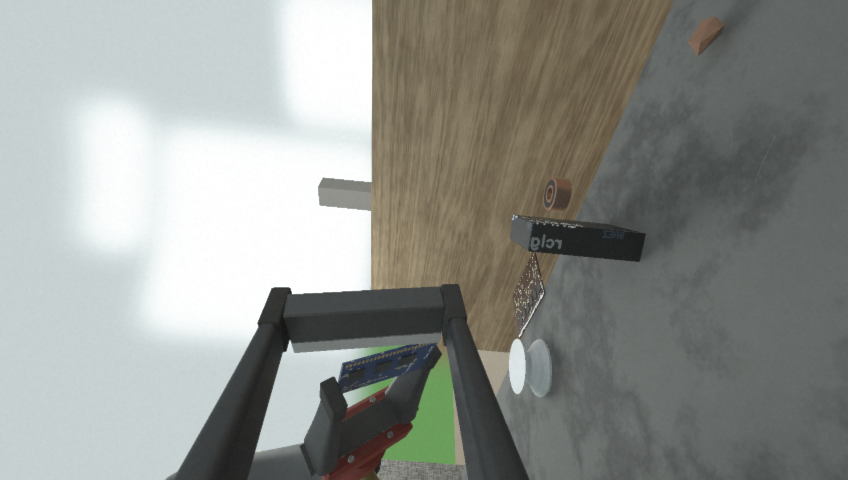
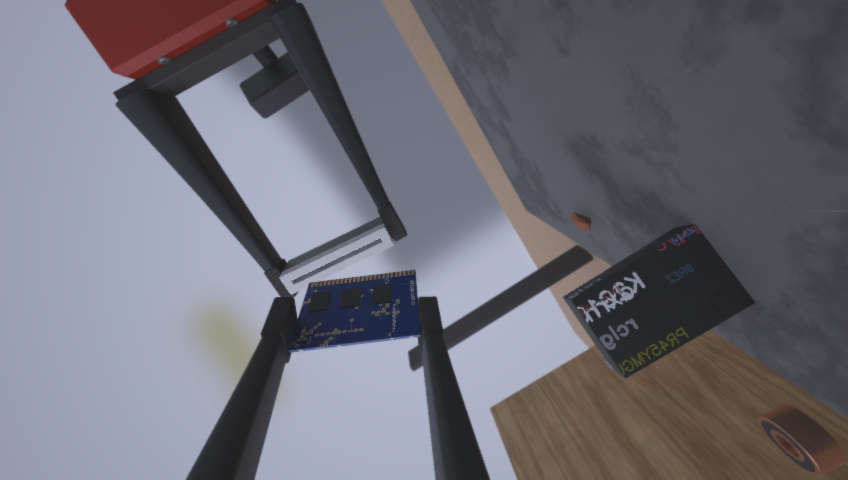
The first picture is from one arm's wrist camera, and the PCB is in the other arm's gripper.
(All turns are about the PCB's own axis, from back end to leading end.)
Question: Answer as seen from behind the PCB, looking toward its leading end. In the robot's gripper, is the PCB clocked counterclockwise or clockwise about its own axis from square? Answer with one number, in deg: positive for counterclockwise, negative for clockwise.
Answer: 10

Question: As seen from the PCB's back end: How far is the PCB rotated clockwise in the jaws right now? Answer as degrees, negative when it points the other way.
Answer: -10

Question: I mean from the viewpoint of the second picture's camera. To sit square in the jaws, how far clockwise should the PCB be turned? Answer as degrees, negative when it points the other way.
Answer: 10
